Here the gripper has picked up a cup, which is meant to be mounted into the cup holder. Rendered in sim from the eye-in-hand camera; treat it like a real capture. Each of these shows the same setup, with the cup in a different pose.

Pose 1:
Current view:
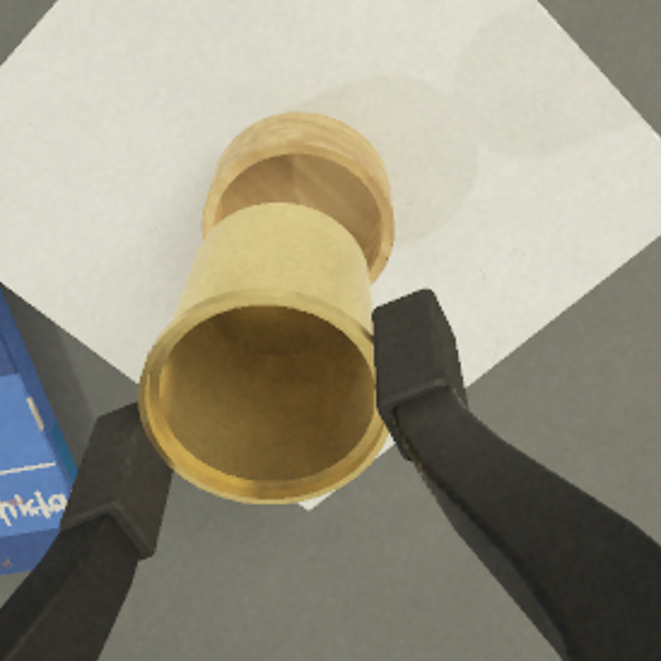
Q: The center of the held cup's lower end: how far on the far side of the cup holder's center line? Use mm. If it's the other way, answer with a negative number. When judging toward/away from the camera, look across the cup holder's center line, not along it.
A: -3.2

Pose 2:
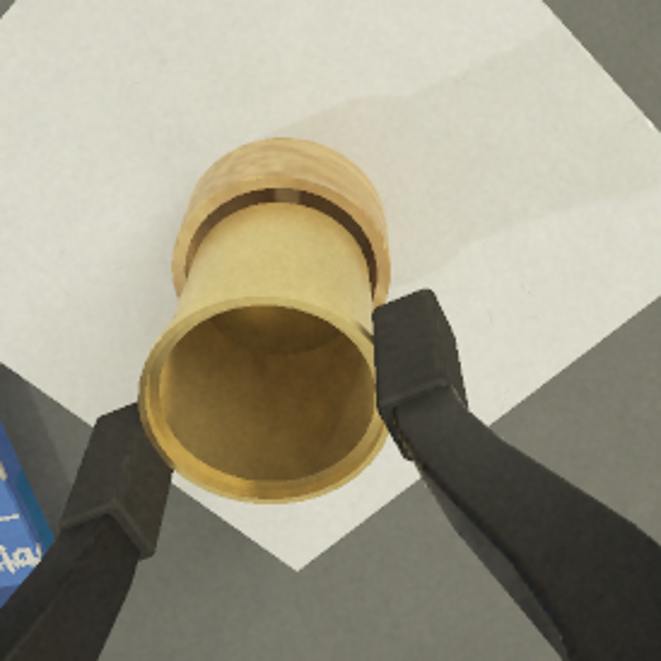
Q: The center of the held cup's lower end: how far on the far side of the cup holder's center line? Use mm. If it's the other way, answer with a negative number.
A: 0.0

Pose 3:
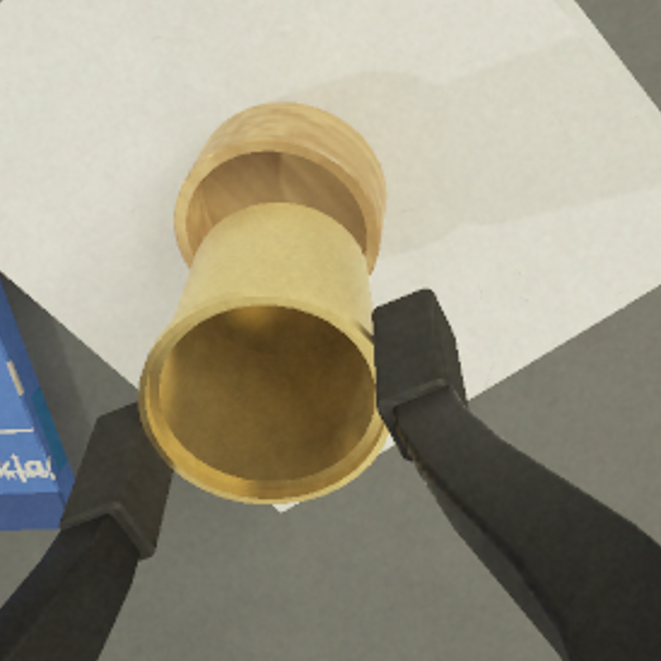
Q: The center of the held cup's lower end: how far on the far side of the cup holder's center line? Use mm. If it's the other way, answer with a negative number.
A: 0.9

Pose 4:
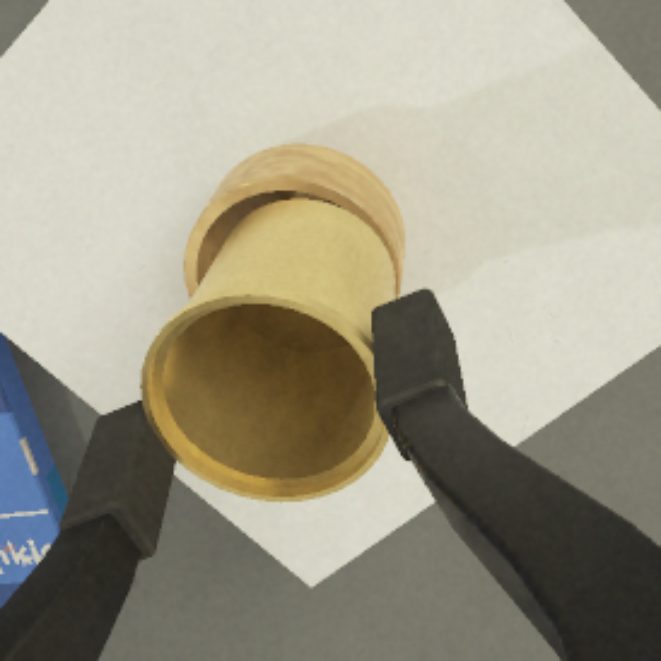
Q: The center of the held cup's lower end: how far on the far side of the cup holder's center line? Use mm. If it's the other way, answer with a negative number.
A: -2.0

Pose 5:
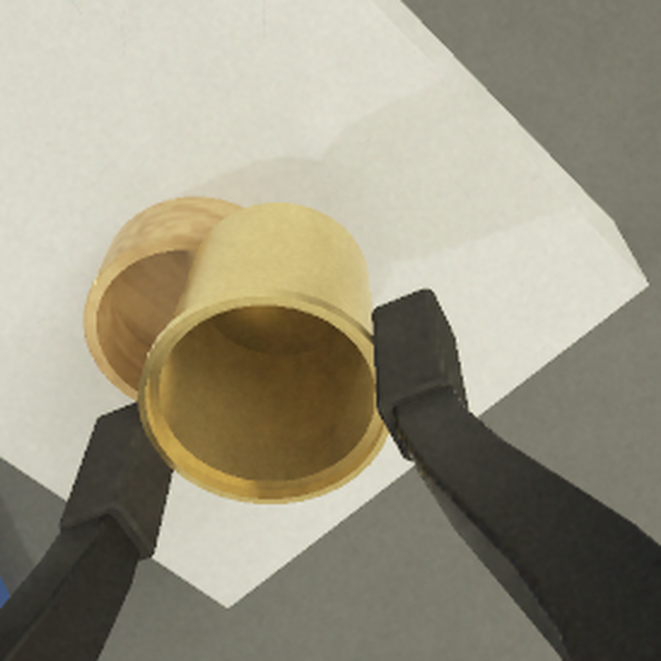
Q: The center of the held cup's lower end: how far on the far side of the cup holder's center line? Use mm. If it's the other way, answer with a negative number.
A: -14.2
